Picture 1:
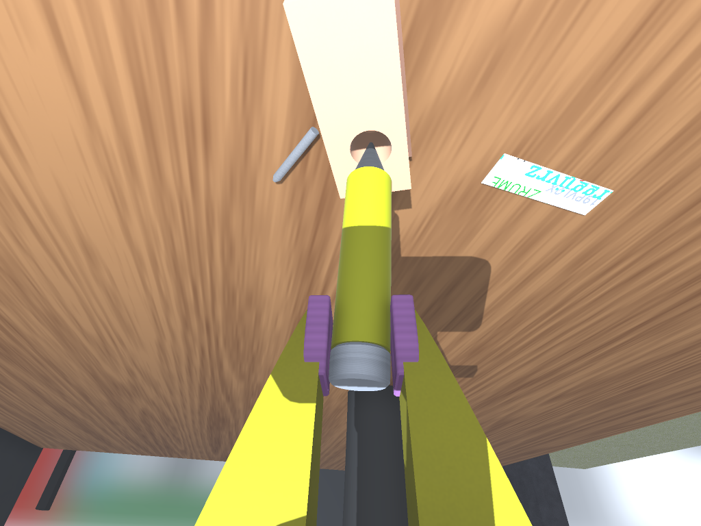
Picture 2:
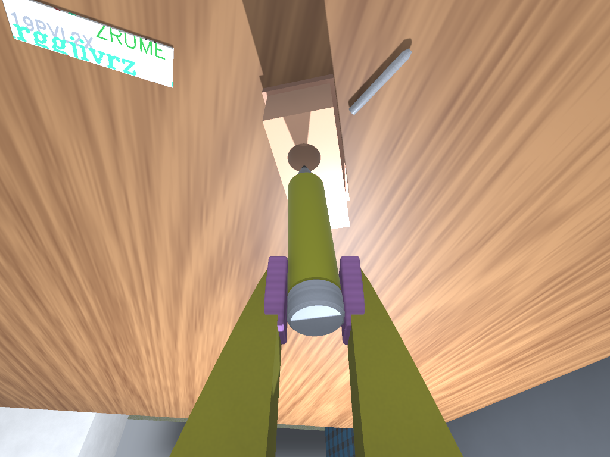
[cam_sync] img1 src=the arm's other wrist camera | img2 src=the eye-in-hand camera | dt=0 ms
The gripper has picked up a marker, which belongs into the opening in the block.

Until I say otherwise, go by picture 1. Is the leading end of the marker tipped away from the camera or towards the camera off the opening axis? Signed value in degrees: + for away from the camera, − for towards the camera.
-7

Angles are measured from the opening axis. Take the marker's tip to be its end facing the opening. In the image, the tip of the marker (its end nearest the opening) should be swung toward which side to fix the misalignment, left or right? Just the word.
left

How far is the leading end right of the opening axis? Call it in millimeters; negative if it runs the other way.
0.2

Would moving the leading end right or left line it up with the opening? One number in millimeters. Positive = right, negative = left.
-0.2

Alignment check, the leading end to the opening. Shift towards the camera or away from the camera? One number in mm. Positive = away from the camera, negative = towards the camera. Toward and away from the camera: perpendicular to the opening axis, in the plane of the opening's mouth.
4.0

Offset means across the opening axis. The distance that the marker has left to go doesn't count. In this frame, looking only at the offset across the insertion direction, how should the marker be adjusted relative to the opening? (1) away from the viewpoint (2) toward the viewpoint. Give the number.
1

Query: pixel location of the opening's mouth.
(370, 149)

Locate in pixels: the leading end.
(371, 143)

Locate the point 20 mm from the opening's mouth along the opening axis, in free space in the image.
(371, 179)

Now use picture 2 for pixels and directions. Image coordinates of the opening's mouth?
(304, 158)

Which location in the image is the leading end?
(304, 166)

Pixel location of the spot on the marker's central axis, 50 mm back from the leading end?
(308, 224)

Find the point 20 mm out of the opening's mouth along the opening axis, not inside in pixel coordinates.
(304, 181)

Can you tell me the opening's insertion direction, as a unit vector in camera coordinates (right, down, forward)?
[0.00, -0.72, 0.69]

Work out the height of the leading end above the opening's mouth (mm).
2.1 mm

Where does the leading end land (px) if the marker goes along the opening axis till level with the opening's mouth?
(304, 164)

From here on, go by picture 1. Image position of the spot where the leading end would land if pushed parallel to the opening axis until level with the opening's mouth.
(371, 141)

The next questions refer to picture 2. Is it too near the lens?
No

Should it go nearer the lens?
Yes
